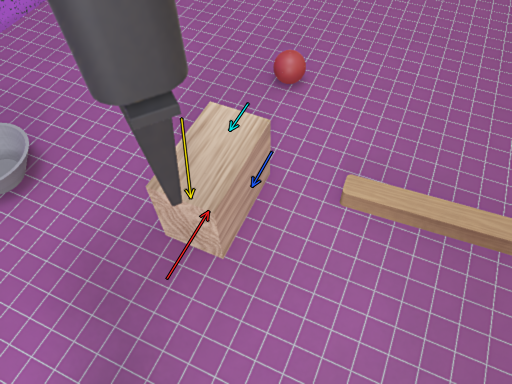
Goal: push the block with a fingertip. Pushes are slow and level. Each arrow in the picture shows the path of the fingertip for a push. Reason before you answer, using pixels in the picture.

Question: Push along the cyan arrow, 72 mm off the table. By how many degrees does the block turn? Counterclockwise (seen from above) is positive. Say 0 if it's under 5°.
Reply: Center of mass: [216, 179]
Path: [247, 103] to [230, 130]
The line of the push goes through the center of mass.
That leaves almost no lever to turn it.
Answer: 0
